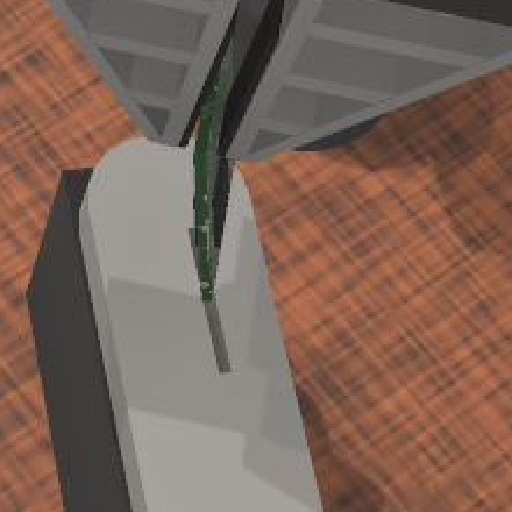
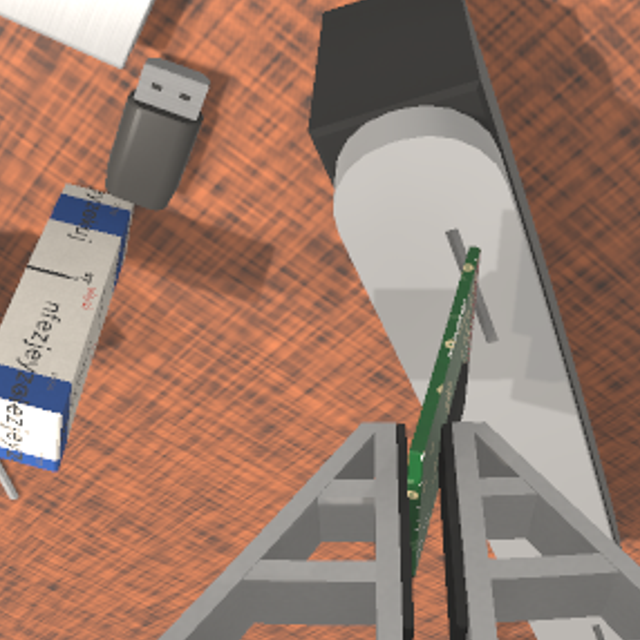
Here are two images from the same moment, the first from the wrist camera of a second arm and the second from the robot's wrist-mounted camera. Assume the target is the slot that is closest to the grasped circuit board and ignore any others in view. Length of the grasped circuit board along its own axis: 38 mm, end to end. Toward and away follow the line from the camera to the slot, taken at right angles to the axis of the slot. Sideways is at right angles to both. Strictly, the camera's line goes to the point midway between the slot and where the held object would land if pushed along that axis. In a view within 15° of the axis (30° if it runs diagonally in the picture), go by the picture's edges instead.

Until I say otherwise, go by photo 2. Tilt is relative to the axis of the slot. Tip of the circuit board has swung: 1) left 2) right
2
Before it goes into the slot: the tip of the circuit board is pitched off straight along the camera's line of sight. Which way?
Away from the lens
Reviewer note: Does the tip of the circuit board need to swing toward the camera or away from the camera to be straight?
The tip needs to swing 4.2° toward the camera.
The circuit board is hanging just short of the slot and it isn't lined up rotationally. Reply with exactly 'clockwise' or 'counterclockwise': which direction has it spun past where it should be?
clockwise
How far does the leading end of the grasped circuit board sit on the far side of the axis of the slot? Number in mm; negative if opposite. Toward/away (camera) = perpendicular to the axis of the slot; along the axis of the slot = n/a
-5.6
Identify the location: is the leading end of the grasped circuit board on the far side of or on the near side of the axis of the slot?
near side
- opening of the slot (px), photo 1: (209, 299)
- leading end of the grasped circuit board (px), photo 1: (218, 231)
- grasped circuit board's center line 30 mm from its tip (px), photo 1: (214, 112)
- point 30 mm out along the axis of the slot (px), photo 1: (258, 204)
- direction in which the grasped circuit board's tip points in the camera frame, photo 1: [0.21, 0.43, 0.88]
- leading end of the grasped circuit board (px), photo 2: (468, 314)
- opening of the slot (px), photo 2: (473, 289)
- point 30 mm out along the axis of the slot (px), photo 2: (492, 433)
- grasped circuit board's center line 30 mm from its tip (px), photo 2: (426, 470)
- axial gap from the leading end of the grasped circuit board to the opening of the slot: 11.7 mm
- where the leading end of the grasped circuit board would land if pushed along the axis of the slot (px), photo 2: (462, 263)
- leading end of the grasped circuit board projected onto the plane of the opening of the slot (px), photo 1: (200, 266)
